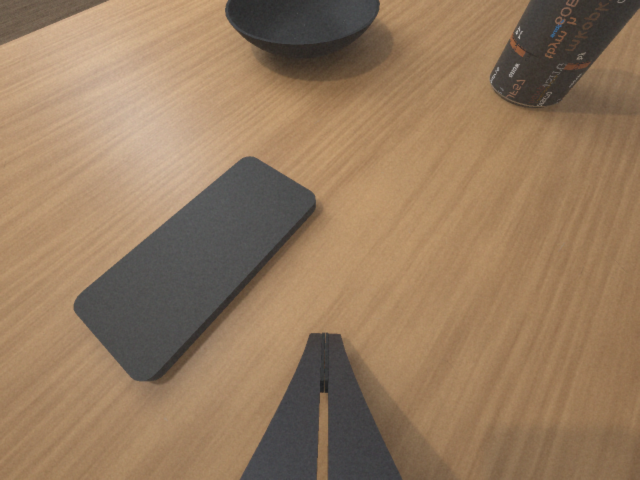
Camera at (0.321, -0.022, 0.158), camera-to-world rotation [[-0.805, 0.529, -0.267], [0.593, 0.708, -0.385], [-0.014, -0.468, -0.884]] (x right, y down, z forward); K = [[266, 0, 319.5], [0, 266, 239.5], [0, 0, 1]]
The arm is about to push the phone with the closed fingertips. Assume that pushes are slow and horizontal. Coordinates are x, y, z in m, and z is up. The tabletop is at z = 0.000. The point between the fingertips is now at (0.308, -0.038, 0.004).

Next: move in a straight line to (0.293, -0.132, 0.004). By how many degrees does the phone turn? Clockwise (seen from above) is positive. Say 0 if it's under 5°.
-24
